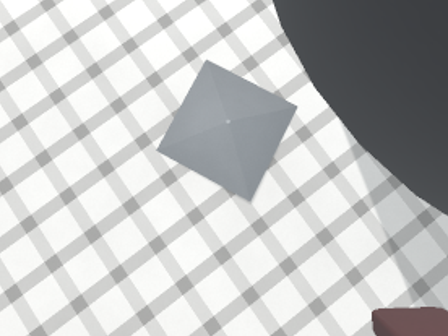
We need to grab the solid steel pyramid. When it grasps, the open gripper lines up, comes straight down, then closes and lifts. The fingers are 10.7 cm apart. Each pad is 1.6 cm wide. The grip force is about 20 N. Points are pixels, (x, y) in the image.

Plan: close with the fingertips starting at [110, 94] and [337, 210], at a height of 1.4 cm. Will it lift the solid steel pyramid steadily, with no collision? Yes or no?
No
